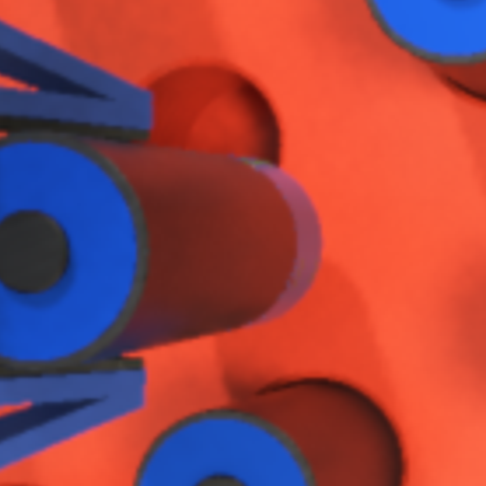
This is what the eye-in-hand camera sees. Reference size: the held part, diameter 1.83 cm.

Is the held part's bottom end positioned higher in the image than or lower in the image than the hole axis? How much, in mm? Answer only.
Lower, 9.8 mm
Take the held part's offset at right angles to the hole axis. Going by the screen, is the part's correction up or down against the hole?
The correction is up on the screen.
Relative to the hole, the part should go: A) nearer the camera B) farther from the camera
B
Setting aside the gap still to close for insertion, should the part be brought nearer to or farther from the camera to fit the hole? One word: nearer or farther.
farther
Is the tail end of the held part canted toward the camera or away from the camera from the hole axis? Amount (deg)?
Toward, 1°
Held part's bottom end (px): x=240, y=242
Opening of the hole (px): x=197, y=148
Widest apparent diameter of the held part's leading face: 168 px
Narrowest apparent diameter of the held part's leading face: 162 px
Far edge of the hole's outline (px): x=118, y=139
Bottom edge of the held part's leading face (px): x=230, y=325
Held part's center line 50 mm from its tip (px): x=95, y=248
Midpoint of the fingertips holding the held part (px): x=128, y=249
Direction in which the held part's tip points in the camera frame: [0.29, -0.01, 0.96]
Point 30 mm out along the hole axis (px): x=111, y=131
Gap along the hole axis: 9.5 mm
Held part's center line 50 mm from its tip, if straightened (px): x=82, y=236
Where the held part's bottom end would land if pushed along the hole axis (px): x=263, y=243
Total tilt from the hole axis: 2°
